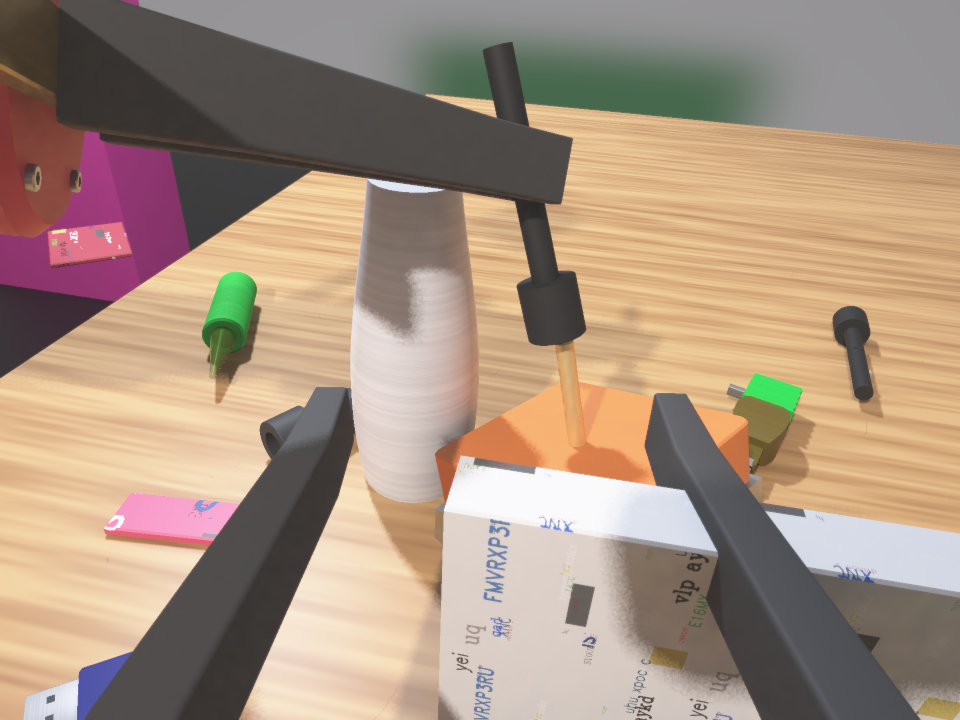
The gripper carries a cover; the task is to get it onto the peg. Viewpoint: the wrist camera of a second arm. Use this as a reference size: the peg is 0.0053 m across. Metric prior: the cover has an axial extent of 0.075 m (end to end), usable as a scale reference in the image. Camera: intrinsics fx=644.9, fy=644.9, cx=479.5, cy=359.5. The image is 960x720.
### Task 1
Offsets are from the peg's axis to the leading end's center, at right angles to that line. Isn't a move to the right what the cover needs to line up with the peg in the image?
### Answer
Yes
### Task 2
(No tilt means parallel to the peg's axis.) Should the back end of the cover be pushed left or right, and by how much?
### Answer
Right, 4°
